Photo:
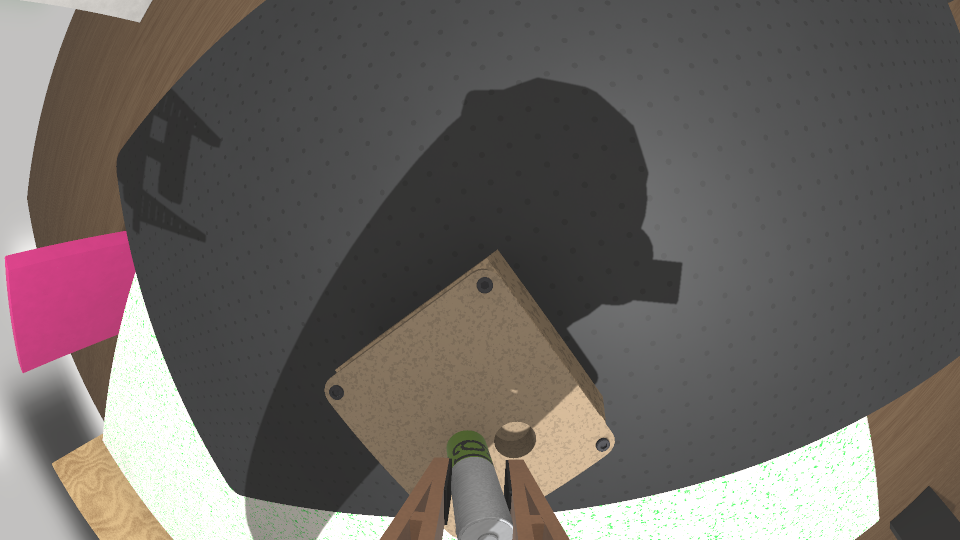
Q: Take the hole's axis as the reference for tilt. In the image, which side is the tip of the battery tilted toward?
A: Left

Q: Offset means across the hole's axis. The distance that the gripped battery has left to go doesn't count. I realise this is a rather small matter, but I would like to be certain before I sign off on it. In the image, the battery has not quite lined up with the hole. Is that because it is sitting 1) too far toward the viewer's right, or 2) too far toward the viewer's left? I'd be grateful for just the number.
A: 2
